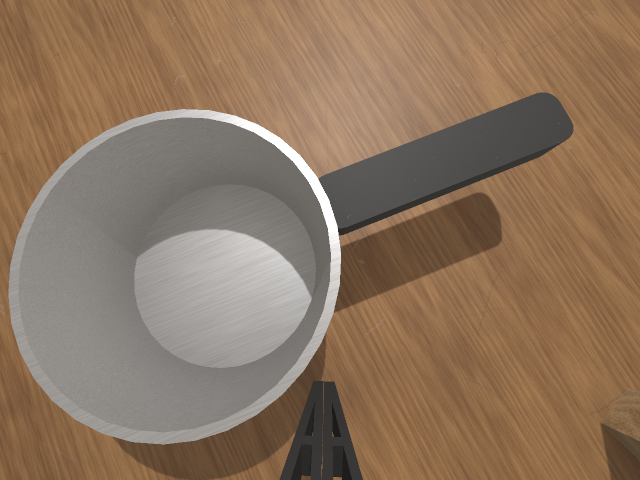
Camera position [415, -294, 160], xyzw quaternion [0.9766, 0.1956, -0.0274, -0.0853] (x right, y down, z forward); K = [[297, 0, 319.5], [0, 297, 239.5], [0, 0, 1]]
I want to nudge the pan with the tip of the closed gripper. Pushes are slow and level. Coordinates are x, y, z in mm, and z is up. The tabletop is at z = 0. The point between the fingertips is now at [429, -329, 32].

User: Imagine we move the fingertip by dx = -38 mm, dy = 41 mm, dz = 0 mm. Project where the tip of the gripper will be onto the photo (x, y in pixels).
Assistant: [279, 259]

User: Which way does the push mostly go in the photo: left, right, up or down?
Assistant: up

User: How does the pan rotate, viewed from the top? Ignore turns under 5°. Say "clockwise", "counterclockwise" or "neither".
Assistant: counterclockwise
